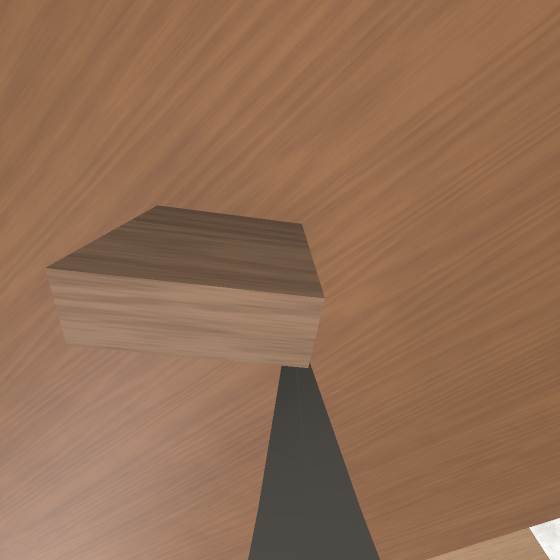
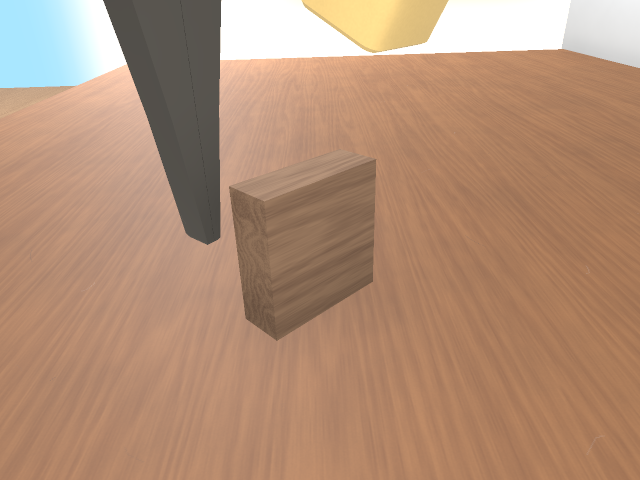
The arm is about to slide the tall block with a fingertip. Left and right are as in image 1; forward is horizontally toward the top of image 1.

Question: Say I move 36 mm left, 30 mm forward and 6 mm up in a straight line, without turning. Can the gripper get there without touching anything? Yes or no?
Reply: No
